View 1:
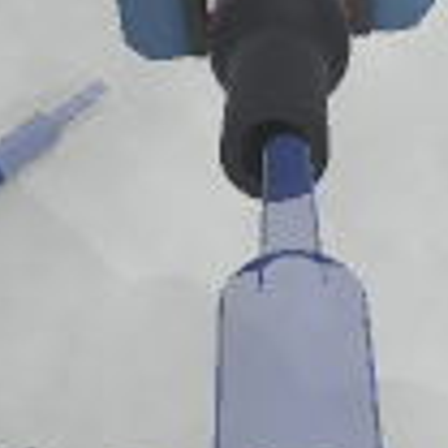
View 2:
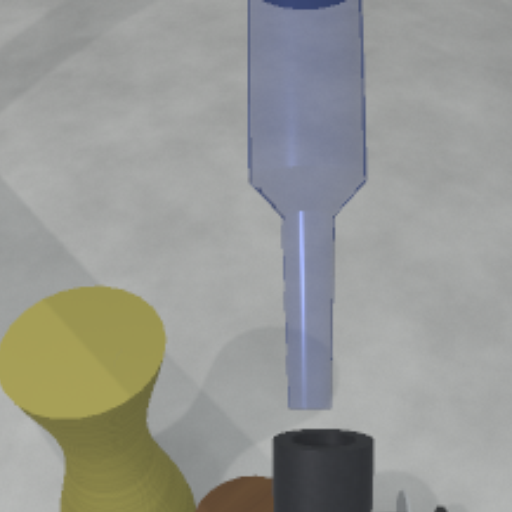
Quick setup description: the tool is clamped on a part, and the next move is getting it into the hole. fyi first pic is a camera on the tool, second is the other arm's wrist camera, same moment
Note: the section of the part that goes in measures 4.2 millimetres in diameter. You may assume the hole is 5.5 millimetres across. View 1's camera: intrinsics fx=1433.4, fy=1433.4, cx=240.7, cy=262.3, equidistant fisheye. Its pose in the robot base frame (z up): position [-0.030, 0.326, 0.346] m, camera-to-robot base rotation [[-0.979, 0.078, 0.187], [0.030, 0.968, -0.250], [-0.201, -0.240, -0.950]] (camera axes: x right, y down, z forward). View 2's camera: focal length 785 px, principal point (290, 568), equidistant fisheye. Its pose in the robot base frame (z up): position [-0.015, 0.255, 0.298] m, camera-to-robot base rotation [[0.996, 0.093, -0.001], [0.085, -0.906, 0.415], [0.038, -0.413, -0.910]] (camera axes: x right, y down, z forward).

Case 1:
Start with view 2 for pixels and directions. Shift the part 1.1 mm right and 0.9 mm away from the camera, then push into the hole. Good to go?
No. Swing the part's rear end 8 degrees towards the camera, pivoting on its tip. Then make that move, and slide it straight in.
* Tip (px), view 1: (286, 154)
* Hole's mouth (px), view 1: (274, 152)
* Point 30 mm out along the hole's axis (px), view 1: (263, 369)
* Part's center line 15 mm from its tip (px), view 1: (291, 277)
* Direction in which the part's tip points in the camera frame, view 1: [0.01, -0.59, 0.81]
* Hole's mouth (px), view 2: (323, 439)
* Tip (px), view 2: (309, 408)
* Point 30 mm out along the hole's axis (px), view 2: (325, 70)
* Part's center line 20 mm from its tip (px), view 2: (307, 163)
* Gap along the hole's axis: 2.7 mm
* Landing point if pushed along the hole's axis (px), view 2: (309, 441)
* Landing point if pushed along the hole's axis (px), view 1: (287, 139)

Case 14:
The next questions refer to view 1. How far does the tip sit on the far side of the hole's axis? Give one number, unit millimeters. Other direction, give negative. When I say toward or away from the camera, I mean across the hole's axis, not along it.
-1.1

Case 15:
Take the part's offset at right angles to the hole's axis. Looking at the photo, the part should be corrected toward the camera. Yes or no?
No
